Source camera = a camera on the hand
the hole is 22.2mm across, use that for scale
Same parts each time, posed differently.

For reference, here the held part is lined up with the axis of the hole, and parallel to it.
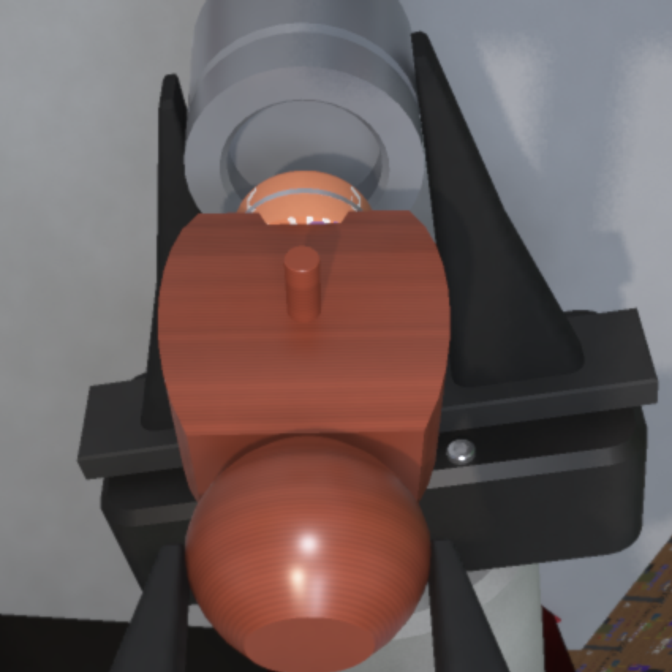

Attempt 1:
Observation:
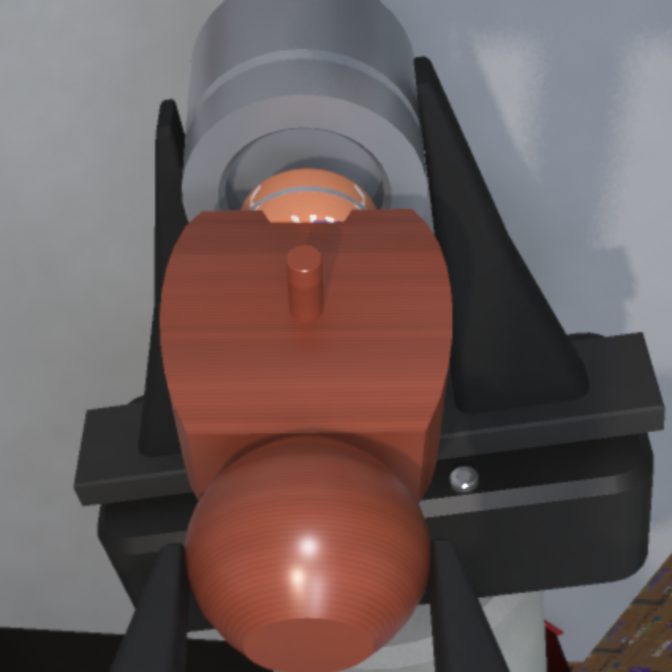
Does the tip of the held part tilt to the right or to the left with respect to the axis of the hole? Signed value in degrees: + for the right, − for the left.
1
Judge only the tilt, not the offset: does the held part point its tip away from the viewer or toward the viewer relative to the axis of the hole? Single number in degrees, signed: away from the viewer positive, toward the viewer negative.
0
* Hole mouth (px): x=305, y=200

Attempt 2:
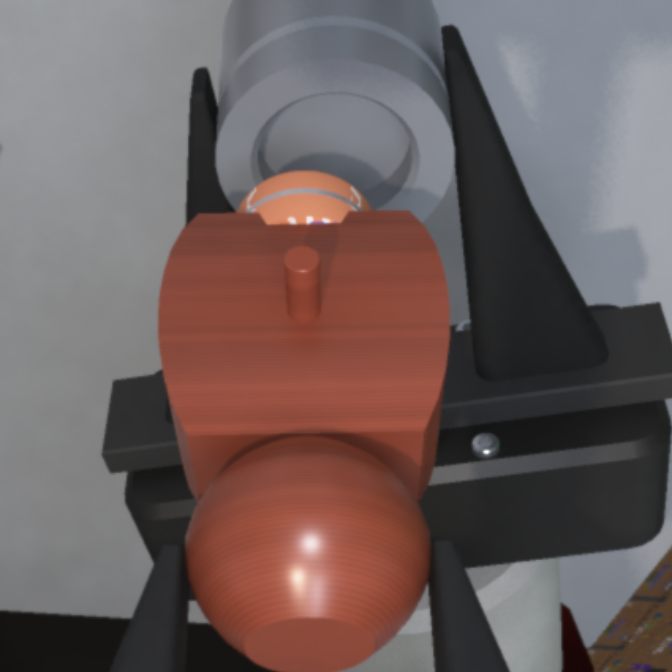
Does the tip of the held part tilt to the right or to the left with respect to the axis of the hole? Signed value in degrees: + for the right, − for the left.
0
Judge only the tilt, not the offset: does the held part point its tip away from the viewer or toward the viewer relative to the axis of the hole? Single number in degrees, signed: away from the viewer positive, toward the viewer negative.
0
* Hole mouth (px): x=335, y=165

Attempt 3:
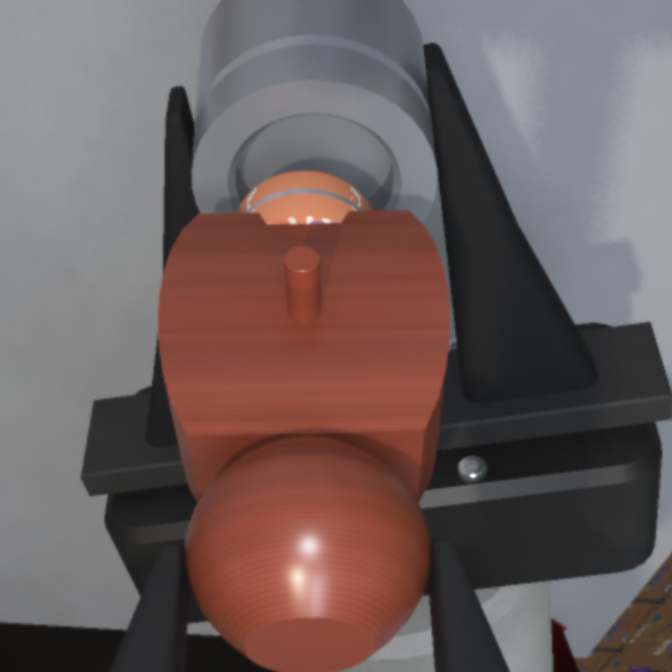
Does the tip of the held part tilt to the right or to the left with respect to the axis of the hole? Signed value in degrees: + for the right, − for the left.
0
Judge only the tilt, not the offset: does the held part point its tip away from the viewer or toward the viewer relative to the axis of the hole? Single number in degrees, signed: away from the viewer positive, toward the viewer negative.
0
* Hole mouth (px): x=314, y=186

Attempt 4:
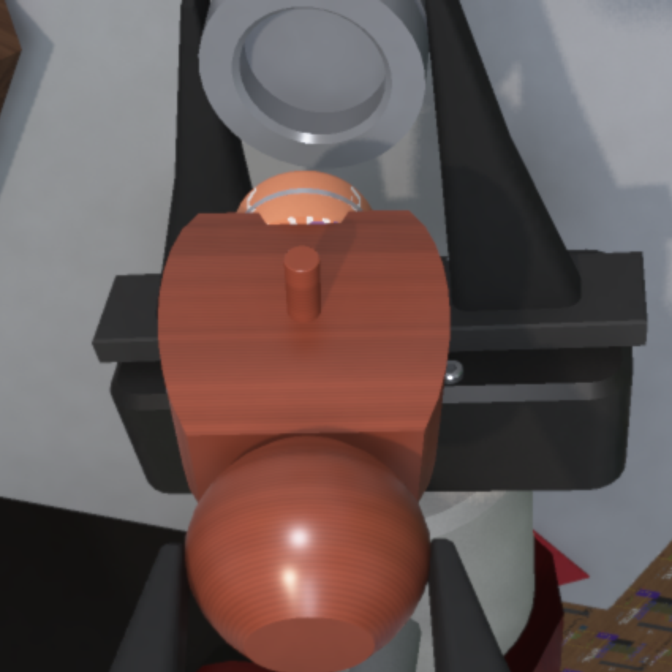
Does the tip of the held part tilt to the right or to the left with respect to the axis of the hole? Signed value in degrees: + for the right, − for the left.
-7
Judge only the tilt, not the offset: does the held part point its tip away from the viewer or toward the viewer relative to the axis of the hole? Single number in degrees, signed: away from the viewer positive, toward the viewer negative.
4
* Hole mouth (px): x=311, y=79

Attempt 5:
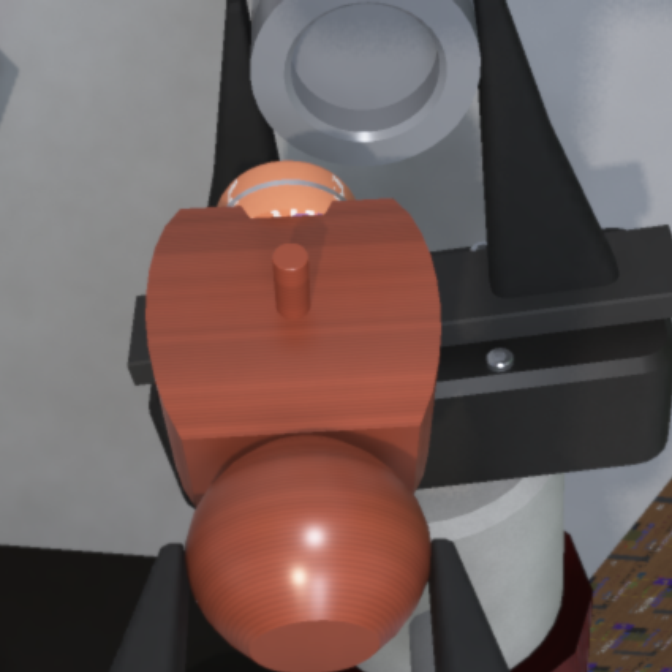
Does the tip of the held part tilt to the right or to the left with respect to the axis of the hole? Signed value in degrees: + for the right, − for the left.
-3
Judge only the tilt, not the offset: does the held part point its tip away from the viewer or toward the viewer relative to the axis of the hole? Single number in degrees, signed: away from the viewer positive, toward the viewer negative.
0
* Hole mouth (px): x=365, y=76
